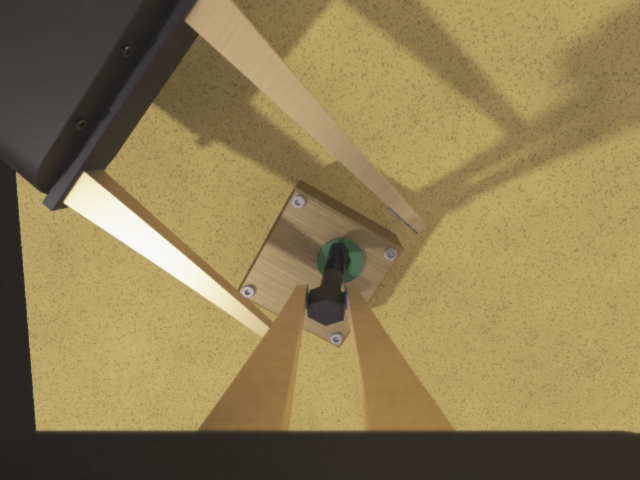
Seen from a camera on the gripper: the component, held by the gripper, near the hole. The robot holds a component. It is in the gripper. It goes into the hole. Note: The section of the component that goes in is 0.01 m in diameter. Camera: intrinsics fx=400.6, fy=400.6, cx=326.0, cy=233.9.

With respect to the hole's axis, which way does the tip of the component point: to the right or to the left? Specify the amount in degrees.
8 deg right
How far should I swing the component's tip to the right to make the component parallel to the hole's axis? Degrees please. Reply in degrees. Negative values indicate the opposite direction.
-8
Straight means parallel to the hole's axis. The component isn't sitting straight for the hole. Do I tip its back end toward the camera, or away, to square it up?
Toward
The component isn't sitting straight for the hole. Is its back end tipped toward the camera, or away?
Away
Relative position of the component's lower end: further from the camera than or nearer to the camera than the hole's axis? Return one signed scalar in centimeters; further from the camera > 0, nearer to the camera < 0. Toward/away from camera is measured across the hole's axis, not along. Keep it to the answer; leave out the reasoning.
-0.84
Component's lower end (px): [339, 249]
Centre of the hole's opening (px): [340, 262]
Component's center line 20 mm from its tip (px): [333, 274]
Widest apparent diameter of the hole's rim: 21 px
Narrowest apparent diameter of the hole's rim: 20 px
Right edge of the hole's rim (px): [350, 262]
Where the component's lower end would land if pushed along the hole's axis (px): [339, 246]
